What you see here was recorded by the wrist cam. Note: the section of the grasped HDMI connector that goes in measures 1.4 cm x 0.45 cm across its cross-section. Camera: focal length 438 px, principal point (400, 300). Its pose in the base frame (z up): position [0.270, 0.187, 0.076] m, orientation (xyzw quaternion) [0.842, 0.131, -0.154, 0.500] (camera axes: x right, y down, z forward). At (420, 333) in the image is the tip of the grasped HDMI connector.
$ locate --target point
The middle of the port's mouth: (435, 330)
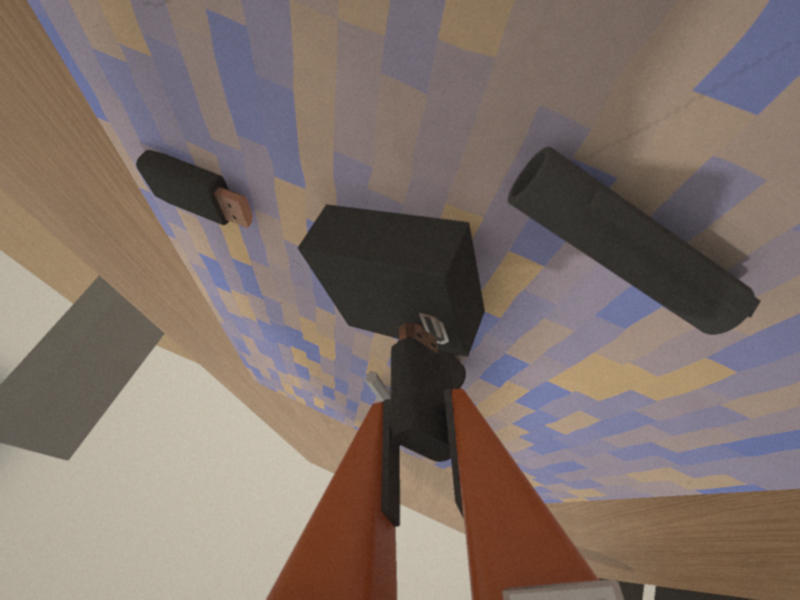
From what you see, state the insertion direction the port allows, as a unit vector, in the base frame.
[0.00, 0.00, -1.00]

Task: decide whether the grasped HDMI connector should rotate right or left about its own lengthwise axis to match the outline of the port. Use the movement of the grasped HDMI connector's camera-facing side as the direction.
right

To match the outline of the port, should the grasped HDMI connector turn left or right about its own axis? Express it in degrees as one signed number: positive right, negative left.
33.4

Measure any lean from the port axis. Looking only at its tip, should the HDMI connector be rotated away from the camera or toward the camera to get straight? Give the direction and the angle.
Toward the camera, 20.7°

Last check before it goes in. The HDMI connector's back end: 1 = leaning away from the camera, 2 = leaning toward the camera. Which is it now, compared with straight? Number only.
2

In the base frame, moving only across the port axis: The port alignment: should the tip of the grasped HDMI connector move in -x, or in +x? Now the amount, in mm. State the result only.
+x, 4 mm

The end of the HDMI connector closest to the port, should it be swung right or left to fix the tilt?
It should be swung right.

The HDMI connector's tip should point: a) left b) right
b

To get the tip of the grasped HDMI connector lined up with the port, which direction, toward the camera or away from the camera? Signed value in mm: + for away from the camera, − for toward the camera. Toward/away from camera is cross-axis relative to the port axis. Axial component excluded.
-3

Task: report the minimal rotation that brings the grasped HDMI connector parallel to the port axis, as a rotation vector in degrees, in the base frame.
[19, -21, 0]

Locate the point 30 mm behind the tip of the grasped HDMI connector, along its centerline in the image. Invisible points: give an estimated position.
(425, 419)

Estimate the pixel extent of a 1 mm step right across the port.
3.3

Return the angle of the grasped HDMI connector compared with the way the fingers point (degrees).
0.0 degrees

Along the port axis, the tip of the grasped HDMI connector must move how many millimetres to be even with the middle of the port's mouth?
2 mm

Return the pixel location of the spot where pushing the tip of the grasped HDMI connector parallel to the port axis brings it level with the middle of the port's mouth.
(422, 328)

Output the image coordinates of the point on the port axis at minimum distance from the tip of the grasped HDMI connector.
(433, 334)
